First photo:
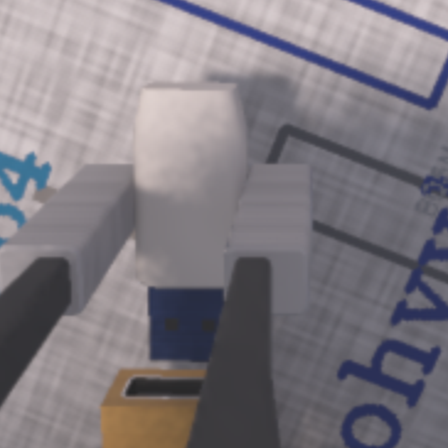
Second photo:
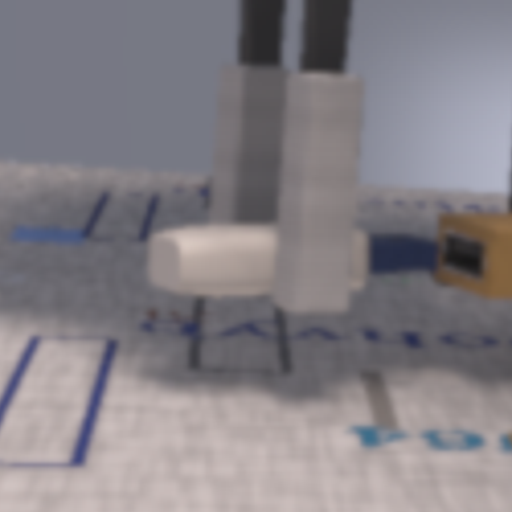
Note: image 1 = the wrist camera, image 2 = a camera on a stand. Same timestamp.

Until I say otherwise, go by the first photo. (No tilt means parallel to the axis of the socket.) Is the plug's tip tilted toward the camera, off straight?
Yes.
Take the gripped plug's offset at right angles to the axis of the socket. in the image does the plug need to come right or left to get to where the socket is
left
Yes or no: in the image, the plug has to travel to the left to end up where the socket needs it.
Yes
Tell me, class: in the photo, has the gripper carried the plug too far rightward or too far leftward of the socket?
It has carried it too far rightward.
